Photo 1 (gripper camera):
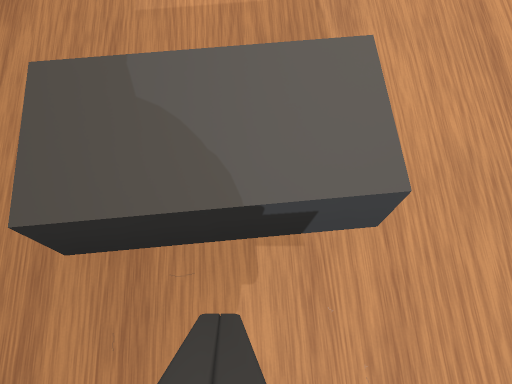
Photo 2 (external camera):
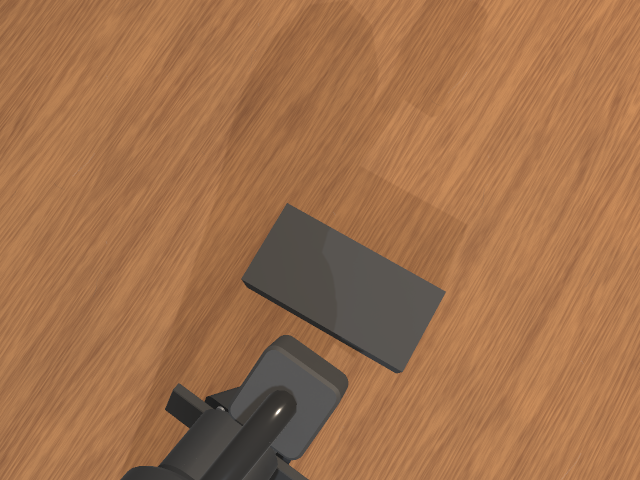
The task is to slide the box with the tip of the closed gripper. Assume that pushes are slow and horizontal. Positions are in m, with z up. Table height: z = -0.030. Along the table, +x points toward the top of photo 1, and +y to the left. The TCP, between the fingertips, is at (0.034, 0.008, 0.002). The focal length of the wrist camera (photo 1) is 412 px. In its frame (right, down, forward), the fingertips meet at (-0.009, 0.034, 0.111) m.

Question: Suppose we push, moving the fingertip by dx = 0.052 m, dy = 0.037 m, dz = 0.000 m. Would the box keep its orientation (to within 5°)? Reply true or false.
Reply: false
